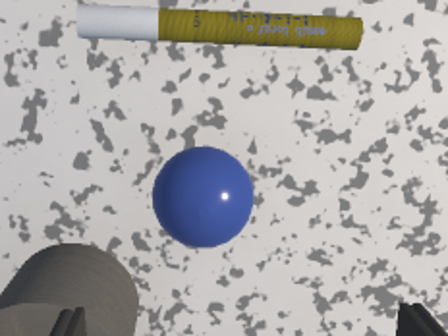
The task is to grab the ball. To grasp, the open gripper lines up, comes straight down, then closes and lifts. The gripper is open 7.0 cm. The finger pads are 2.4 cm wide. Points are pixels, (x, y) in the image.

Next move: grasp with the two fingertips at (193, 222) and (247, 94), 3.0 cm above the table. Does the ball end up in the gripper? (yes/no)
no
